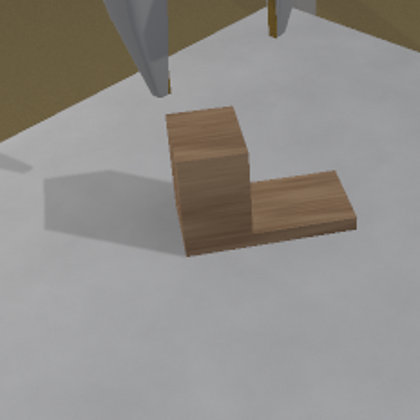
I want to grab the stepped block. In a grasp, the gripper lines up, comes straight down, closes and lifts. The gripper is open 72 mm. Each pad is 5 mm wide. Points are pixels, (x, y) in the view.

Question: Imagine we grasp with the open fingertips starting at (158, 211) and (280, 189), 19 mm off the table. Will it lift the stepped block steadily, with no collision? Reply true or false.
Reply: true
